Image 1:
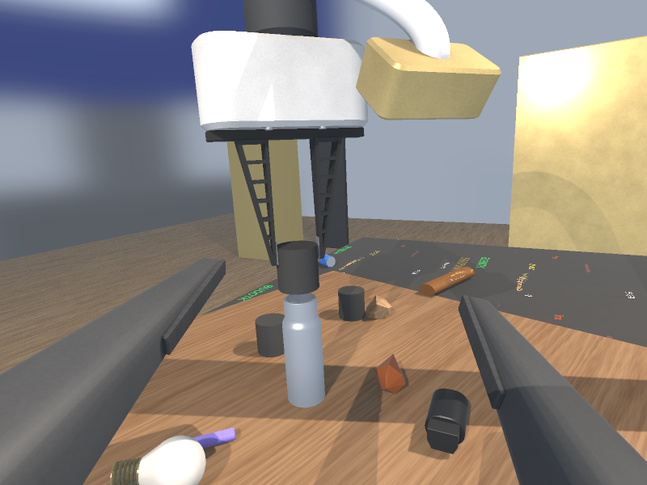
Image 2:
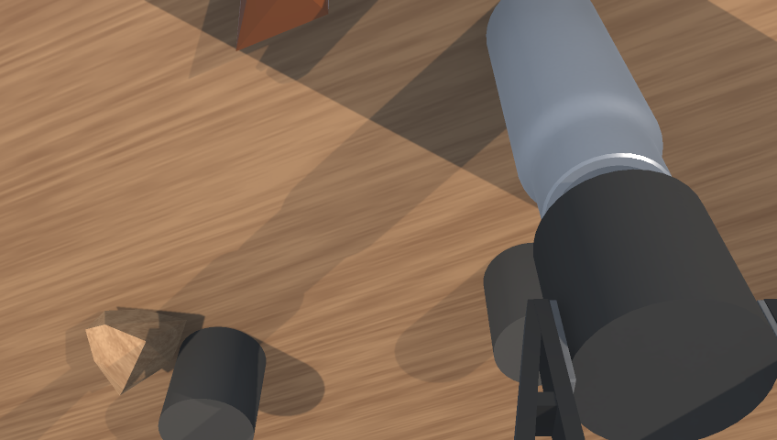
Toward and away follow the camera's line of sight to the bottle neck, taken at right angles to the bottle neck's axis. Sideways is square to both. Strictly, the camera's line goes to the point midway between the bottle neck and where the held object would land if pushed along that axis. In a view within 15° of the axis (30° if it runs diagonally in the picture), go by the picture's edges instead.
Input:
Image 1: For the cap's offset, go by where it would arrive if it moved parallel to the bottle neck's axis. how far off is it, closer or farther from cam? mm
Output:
farther, 1 mm
